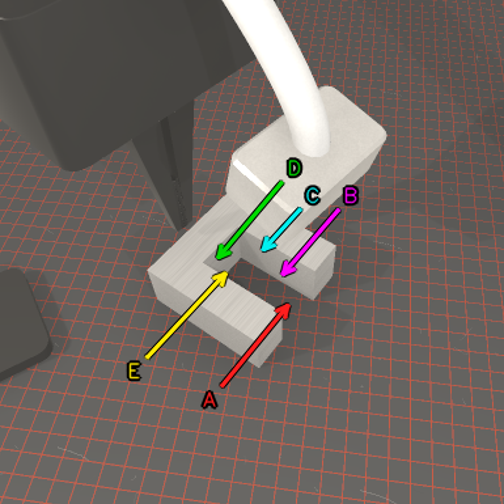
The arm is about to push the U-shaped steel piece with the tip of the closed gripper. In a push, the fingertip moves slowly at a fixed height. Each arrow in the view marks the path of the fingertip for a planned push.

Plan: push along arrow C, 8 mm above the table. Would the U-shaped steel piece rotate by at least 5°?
No
